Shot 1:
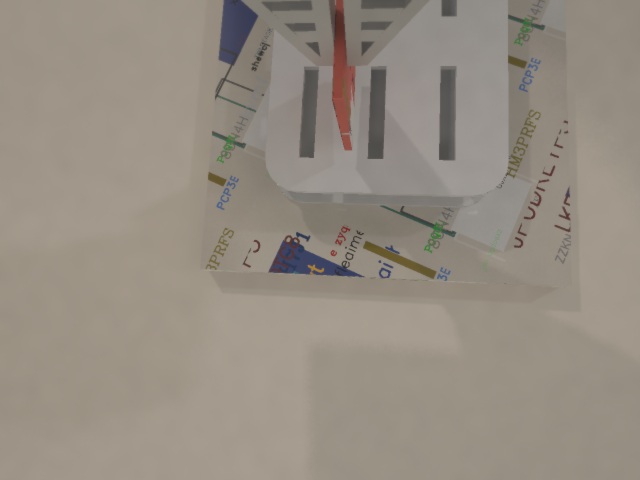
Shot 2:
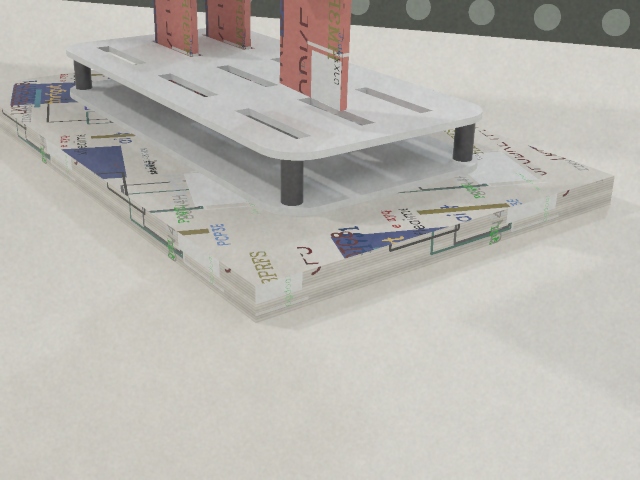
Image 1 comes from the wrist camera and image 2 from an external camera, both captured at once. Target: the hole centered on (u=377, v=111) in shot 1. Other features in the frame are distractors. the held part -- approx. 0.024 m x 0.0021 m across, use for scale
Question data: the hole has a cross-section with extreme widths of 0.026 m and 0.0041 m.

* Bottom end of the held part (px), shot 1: (350,104)
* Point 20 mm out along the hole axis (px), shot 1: (380,73)
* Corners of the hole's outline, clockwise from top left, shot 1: (371,66), (386,66), (383,159), (367,158)
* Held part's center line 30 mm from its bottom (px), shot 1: (340,42)
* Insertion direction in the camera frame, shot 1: [0.10, 0.14, 0.99]
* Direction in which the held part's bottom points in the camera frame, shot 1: [0.13, 0.09, 0.99]
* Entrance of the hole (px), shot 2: (334,110)
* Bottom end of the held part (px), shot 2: (312,96)
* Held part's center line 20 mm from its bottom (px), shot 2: (313,11)
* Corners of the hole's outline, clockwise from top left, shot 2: (296,99), (310,97), (375,122), (361,125)
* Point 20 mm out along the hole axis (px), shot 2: (336,27)
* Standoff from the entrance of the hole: 4.7 mm
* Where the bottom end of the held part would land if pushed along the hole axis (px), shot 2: (311,115)
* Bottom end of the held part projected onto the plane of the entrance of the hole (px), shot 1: (350,112)
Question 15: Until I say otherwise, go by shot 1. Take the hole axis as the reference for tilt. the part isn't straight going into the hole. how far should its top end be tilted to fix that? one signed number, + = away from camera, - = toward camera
+3°
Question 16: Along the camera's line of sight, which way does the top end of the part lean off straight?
Toward the camera
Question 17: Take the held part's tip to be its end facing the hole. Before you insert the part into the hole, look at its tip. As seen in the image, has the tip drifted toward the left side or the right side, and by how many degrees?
The right side, 2 degrees
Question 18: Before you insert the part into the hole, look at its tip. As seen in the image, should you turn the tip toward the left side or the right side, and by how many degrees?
The left side, 2 degrees
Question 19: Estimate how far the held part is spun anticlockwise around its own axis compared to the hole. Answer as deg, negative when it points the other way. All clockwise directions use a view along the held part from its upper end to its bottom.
0
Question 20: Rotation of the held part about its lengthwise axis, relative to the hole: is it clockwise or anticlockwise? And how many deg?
0°
